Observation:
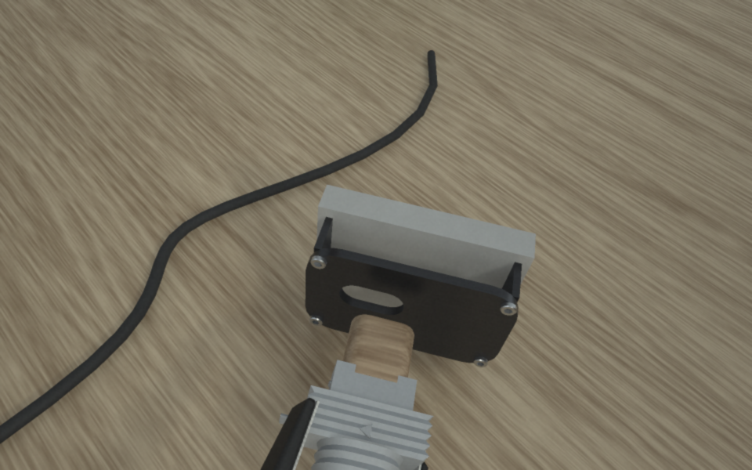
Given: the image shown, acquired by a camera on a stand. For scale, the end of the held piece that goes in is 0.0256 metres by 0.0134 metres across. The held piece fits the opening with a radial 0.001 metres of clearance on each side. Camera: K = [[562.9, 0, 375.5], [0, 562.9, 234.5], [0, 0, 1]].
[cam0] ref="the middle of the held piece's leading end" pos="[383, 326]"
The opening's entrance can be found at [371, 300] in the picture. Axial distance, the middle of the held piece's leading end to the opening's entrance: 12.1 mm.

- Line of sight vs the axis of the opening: 56°
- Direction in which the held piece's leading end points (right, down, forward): [0.17, -0.78, 0.61]
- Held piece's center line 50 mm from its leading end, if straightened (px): [352, 449]
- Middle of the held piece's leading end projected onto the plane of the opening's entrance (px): [389, 302]
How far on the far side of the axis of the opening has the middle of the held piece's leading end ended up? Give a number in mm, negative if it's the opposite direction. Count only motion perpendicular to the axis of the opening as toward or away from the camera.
-2.5
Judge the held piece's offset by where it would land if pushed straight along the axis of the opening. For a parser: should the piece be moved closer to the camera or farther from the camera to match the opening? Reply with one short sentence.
It should be moved farther from the camera.
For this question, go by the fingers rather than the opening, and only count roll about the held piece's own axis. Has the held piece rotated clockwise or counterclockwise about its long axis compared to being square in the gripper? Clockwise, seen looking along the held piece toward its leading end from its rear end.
Counterclockwise
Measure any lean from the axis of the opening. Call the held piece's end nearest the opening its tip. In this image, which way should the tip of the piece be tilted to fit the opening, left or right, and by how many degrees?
Right, 3 degrees
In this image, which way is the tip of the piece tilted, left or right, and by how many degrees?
Left, 3 degrees
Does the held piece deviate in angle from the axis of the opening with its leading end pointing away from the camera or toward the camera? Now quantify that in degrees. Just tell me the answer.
Toward, 3°
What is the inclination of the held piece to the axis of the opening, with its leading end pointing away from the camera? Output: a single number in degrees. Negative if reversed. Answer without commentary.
-3
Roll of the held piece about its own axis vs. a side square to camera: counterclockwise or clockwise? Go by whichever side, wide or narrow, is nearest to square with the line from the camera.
Clockwise
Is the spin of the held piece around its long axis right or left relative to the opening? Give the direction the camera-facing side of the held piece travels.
Right
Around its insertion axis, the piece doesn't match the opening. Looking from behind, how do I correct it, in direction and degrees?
Counter-clockwise by 6°
